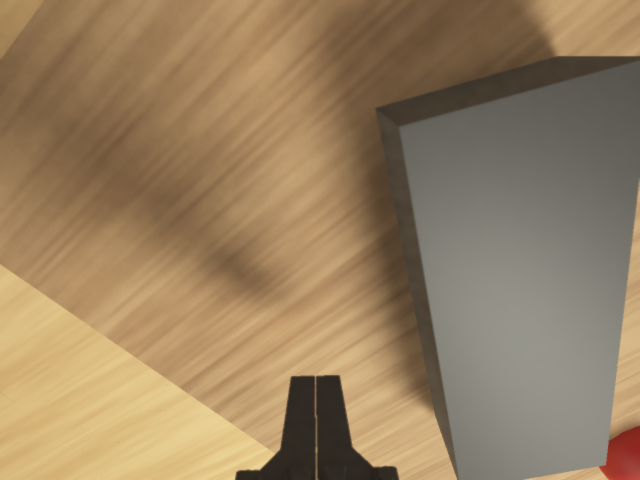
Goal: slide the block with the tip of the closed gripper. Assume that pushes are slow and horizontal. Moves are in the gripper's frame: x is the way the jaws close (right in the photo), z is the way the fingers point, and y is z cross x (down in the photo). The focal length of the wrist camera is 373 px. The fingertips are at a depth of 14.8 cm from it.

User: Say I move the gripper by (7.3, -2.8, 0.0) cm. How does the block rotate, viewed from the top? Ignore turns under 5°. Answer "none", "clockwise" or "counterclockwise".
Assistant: none
